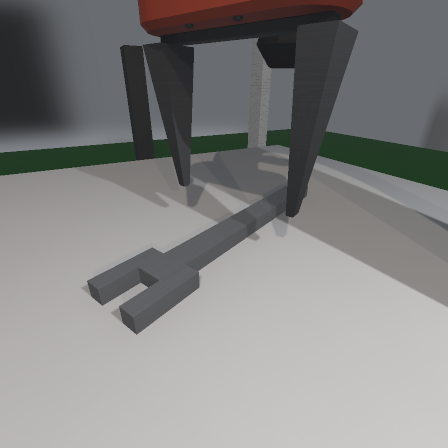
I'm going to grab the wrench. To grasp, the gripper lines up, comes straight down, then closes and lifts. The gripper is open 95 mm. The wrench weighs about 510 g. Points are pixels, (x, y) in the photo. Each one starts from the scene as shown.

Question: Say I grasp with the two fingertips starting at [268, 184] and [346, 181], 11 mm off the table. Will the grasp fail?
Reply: Yes.

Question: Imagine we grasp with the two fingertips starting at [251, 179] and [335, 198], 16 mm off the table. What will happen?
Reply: The fingers miss it, and close on air.

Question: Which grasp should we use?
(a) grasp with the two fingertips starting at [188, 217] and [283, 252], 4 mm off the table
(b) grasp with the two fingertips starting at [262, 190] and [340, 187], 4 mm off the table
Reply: (a)

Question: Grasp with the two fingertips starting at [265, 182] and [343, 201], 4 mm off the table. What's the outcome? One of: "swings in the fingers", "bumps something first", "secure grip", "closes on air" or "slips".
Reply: swings in the fingers

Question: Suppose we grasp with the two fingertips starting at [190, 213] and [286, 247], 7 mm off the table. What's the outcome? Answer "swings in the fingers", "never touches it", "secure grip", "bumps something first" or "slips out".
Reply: secure grip

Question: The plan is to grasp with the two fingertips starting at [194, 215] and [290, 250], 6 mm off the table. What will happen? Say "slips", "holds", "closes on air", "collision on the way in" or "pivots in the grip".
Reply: holds
